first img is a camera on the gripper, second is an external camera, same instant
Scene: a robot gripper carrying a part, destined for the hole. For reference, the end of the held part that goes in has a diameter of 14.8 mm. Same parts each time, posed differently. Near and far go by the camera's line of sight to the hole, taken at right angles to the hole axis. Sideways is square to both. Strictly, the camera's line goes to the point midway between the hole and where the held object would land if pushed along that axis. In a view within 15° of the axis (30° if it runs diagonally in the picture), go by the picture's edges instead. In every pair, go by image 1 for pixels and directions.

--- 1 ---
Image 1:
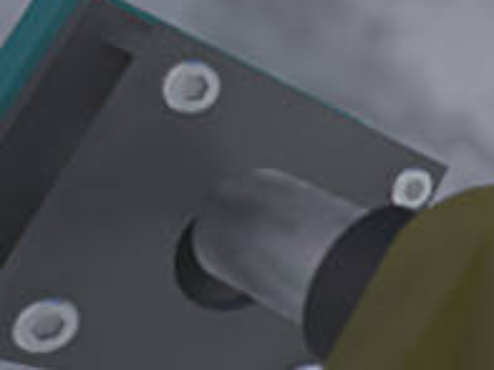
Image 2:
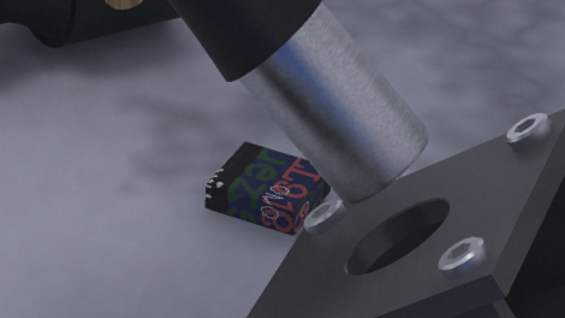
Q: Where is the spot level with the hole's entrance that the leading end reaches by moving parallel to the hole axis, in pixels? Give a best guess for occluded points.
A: (206, 197)

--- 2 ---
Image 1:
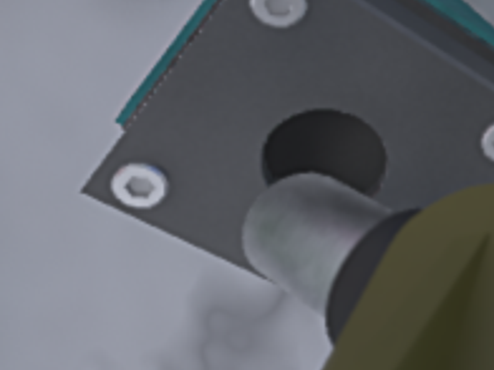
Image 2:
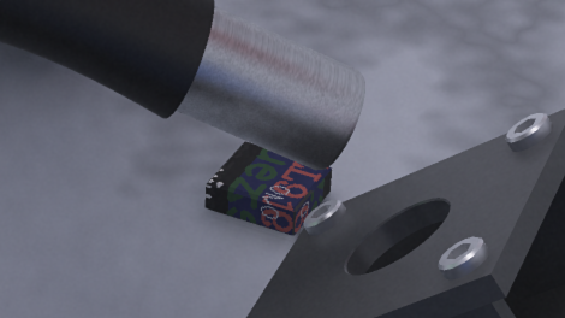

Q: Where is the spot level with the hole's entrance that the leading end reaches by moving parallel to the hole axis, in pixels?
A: (309, 169)
